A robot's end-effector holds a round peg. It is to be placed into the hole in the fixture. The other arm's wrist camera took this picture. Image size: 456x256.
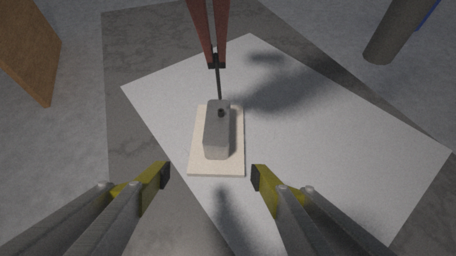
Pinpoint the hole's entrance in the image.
[220, 110]
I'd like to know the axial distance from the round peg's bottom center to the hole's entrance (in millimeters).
21
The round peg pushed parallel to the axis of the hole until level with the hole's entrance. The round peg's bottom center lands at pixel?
[220, 109]
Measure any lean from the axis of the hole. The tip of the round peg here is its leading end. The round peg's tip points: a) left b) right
b
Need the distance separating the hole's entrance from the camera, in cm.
28.6 cm
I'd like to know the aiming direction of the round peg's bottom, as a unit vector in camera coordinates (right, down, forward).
[0.04, 0.58, 0.82]
